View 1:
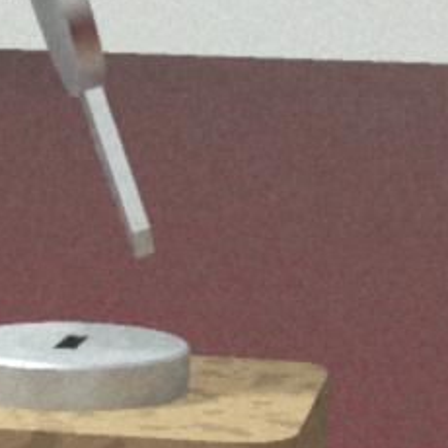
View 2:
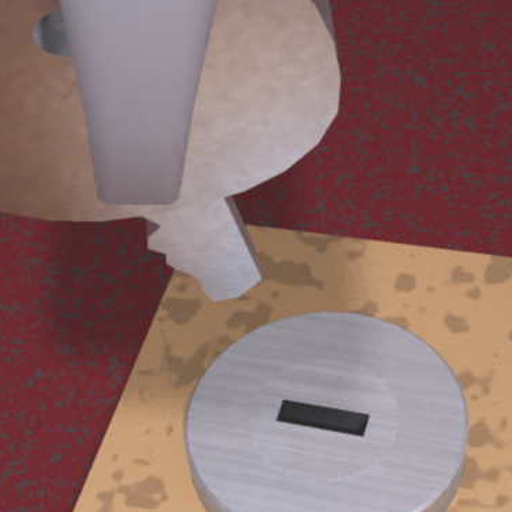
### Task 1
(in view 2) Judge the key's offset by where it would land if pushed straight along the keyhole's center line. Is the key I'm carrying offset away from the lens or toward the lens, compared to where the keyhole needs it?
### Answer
It's offset away from the lens.
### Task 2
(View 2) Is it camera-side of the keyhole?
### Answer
No.
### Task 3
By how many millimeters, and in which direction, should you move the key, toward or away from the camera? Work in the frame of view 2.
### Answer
9.5 mm toward the camera
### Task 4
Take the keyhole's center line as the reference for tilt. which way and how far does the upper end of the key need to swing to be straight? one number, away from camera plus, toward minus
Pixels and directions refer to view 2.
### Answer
+19°
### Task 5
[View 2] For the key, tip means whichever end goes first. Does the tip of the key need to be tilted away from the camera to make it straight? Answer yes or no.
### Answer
no
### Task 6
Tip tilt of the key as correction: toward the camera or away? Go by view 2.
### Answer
As correction, the tip should be tilted 19° toward the camera.
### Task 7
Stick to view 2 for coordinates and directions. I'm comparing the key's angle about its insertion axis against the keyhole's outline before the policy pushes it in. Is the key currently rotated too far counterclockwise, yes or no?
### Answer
Yes.
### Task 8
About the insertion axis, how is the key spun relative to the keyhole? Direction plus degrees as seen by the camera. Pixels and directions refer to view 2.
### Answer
CCW 19°
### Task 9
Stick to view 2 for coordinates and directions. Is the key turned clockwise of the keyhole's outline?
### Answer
No.
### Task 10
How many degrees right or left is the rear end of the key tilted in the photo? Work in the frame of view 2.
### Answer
7° left.
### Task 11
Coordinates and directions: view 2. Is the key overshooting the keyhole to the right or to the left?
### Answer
left
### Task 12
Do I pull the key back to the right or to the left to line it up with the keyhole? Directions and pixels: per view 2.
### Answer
right
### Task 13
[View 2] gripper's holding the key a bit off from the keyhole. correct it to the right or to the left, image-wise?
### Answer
to the right
